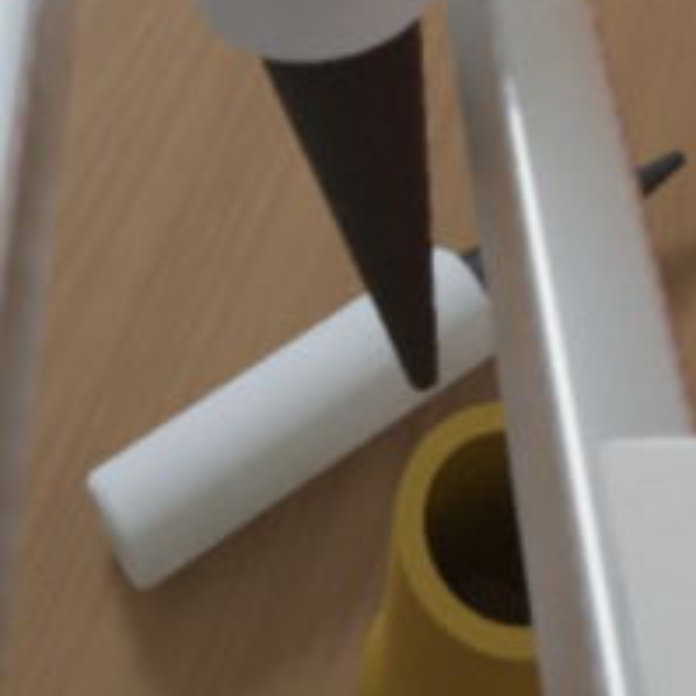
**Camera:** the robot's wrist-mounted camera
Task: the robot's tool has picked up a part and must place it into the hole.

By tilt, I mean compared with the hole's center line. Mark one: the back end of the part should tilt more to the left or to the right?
right

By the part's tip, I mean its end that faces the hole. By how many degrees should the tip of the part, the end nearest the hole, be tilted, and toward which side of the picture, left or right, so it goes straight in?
14° to the left

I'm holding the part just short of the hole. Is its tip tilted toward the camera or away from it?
Toward the camera.

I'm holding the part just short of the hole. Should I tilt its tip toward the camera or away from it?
Away from the camera.

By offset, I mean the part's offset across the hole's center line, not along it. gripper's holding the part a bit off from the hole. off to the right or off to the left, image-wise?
to the left

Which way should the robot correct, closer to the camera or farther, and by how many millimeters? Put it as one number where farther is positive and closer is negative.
+2.7 mm

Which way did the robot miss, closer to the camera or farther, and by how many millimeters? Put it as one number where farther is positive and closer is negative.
-2.7 mm
